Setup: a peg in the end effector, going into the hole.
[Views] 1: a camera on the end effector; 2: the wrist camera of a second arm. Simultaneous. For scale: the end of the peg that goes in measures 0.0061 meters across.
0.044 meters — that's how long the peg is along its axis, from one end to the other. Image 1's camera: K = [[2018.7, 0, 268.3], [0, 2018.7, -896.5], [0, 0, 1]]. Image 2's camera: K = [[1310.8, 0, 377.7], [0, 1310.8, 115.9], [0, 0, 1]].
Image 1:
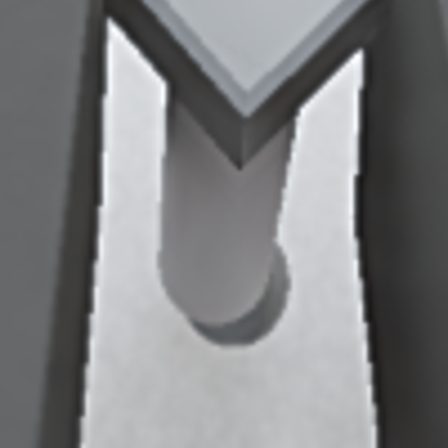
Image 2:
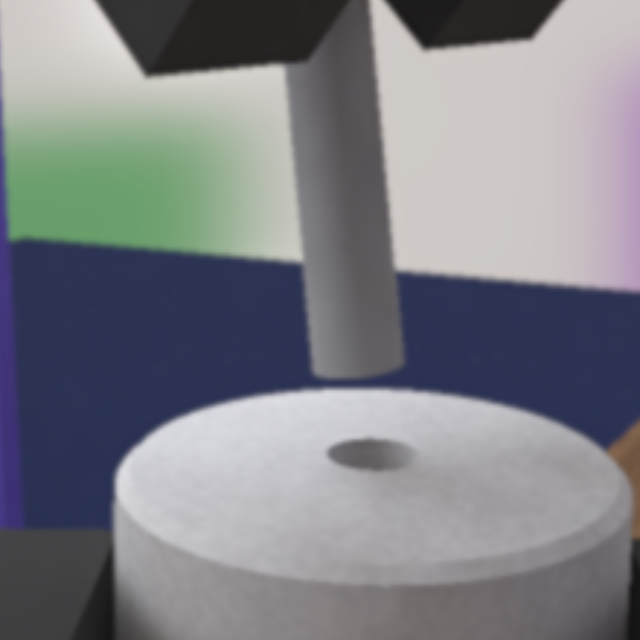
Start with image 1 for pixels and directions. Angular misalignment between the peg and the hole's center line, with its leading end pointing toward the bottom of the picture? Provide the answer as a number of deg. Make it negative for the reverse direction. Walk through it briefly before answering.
Leading end at (214, 260)
30 mm back along its center line: (237, 54)
If it were straight, that would be at (275, 142)
The difference has a component of 88.6 px toward the top of the picture
At about 25.94 px/mm, that's 88.6 / 25.94 = 3.4 mm
Its rear end leans asin(3.4 / 30) = 7° that way, so its leading end points toward the bottom of the picture
Answer: 7

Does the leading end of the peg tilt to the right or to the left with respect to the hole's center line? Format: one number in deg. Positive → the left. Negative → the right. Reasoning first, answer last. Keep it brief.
Leading end at (214, 260)
30 mm back along its center line: (237, 54)
If it were straight, that would be at (275, 142)
The difference has a component of 37.4 px to the left
At about 23.65 px/mm, that's 37.4 / 23.65 = 1.6 mm
Its rear end leans asin(1.6 / 30) = 3° that way, so its leading end points to the right
Answer: -3
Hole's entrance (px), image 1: (233, 281)
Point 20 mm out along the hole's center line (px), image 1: (272, 217)
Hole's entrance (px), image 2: (373, 453)
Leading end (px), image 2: (358, 366)
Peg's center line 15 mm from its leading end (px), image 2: (337, 143)
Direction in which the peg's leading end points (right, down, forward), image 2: [0.09, 0.99, 0.05]
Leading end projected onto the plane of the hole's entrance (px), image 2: (356, 459)
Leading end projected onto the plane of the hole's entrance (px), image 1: (204, 278)

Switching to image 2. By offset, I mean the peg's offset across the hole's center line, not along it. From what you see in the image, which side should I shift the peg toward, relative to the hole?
The right

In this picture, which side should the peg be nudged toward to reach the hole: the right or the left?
It should be nudged toward the right.
